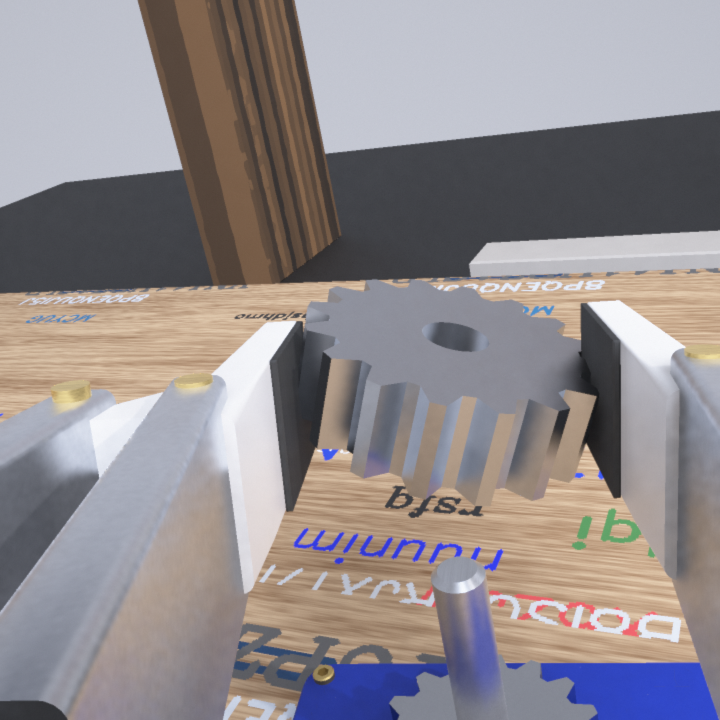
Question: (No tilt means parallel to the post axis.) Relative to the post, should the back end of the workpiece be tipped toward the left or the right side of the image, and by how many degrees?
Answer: Toward the left side, 19 degrees
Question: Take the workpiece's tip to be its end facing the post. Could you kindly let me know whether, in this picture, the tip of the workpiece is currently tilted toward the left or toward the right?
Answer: The tip is tilted toward the left.
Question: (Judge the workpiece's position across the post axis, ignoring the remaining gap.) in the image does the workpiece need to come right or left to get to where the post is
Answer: left
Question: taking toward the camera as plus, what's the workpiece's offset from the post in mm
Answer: +6.1 mm
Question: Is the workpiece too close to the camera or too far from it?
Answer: Too close
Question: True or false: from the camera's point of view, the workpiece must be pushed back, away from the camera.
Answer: True
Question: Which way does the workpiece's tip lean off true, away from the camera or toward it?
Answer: Away
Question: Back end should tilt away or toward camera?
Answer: away
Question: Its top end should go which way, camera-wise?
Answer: Away from the camera.
